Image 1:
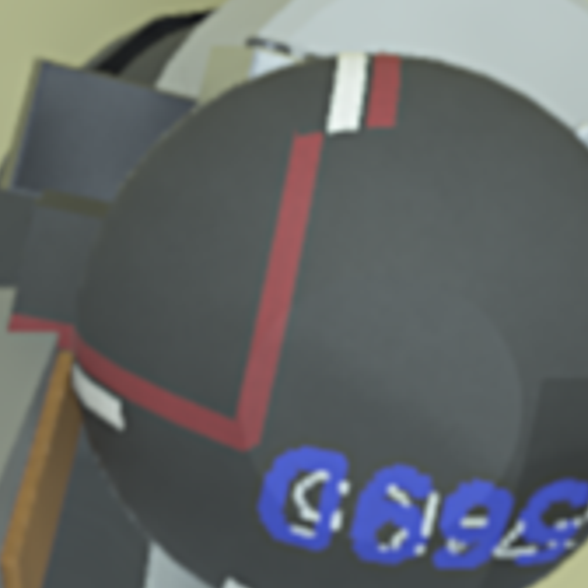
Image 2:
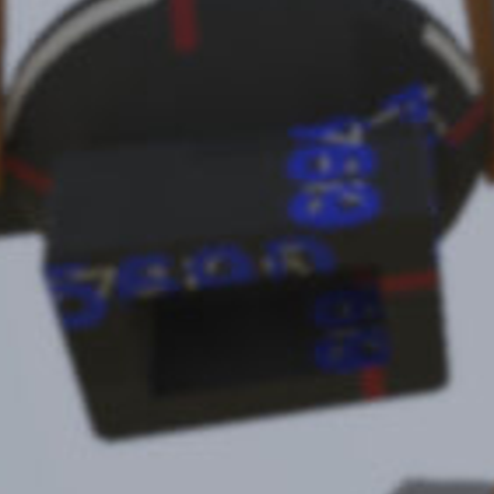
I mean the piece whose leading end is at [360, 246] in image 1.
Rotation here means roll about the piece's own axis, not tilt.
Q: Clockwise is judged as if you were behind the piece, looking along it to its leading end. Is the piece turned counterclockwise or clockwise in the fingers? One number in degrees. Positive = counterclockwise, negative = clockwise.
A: -11
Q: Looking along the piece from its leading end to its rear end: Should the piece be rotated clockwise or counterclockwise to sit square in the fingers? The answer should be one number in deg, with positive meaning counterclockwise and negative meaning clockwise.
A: -11
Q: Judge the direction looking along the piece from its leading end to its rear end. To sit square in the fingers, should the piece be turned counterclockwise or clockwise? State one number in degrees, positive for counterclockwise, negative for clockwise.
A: -11
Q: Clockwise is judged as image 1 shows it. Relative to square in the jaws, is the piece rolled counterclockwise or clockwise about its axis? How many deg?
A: Clockwise, 11 degrees
